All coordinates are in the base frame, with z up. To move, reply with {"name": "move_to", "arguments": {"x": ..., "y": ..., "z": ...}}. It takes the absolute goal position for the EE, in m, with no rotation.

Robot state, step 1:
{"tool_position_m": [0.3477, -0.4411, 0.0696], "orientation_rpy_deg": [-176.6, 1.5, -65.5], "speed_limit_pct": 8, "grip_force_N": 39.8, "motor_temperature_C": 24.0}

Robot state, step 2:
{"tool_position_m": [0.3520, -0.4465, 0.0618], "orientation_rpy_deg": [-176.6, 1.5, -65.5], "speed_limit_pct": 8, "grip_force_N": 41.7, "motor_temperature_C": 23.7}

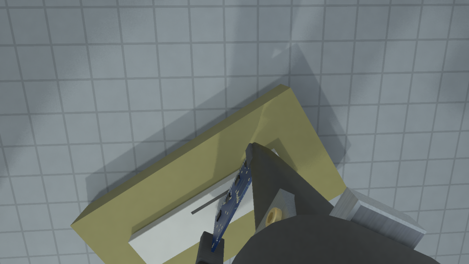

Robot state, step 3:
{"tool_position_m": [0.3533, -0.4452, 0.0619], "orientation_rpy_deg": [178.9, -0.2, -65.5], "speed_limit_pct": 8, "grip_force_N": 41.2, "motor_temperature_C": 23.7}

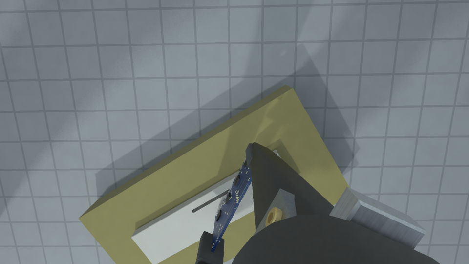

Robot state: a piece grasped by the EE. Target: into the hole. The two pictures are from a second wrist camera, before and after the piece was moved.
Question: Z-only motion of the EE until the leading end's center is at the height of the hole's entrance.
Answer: {"name": "move_to", "arguments": {"x": 0.3533, "y": -0.4452, "z": 0.0603}}
